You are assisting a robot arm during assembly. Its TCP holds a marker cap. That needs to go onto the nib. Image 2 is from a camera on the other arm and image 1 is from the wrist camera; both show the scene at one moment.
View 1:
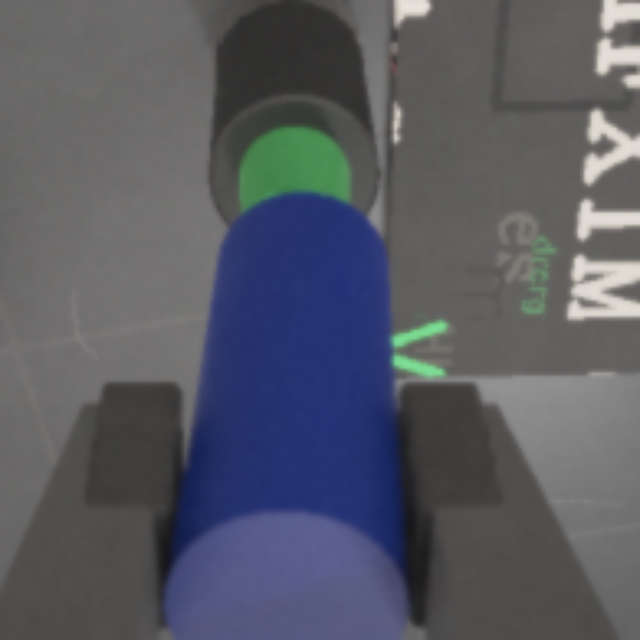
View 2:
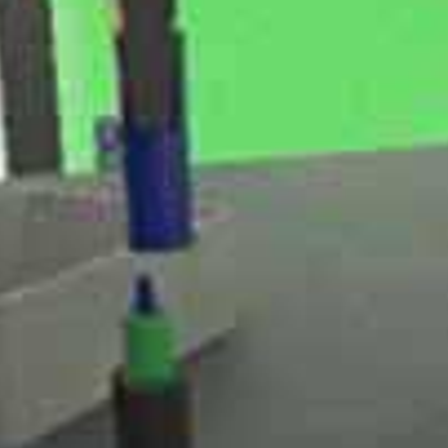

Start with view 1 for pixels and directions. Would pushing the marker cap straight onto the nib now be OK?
No. Tilt the marker cap's back end 3° to the right, pivoting on its leading end. Move the marker cap 5 mm away from the viewer. Then guide it straight on.
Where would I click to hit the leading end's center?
[302, 269]
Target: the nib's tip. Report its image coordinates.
[298, 279]
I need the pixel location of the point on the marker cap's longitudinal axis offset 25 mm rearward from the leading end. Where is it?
[296, 402]
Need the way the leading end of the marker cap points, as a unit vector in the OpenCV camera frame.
[0.04, -0.58, 0.82]
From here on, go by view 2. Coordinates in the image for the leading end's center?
[160, 246]
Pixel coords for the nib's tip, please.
[143, 274]
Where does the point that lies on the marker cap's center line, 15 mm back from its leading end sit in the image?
[157, 186]
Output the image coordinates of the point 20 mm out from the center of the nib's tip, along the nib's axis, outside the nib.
[139, 196]
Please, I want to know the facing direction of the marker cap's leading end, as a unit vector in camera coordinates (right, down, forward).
[0.04, 0.97, 0.25]
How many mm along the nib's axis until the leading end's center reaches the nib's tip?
7 mm
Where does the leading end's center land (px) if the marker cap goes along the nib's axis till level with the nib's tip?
[162, 273]
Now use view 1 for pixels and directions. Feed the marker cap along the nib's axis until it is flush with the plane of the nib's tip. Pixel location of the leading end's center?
[301, 237]
